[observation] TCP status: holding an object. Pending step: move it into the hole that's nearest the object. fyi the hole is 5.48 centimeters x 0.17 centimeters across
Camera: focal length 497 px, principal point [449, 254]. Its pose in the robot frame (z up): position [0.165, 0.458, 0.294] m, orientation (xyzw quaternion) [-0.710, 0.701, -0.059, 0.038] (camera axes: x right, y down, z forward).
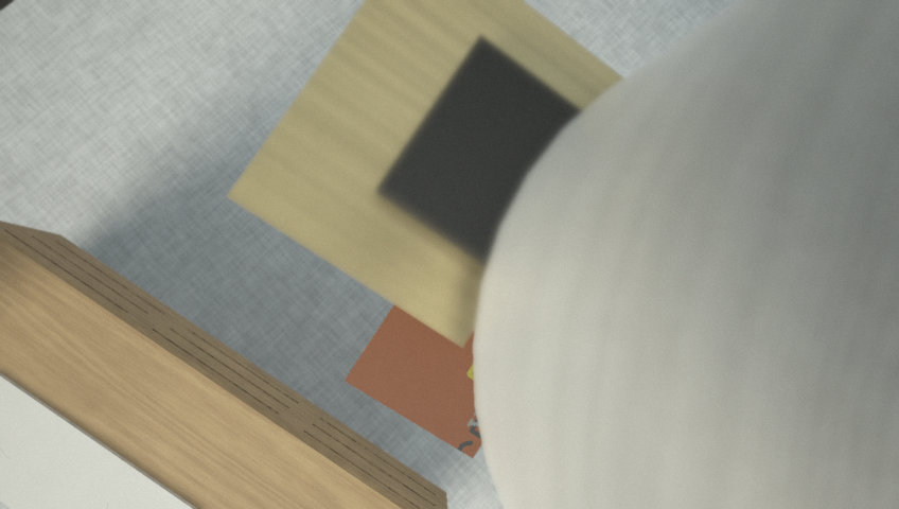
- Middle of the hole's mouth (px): [369, 474]
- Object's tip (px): [409, 420]
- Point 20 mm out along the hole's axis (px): [401, 424]
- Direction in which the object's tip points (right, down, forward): [-0.54, 0.83, -0.08]
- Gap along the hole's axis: 23 mm
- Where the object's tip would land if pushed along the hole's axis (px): [373, 477]

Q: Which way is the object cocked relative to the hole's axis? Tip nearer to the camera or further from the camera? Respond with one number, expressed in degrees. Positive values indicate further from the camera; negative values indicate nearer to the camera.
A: 3

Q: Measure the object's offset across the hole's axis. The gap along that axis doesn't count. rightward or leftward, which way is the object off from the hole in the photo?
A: rightward

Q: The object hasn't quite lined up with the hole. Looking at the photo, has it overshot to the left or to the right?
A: It has overshot to the right.

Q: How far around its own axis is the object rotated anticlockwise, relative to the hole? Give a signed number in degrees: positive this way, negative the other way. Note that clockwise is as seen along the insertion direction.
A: 11

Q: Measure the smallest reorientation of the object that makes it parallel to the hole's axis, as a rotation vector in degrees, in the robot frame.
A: [1, 2, 0]

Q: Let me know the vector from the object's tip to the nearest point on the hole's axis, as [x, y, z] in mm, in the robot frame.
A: [0.9, 1.5, 0.0]

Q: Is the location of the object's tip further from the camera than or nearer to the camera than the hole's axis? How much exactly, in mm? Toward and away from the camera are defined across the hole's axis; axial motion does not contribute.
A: 0 mm

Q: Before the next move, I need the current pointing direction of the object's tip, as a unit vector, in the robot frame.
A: [-0.84, 0.53, -0.05]
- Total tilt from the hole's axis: 3 degrees
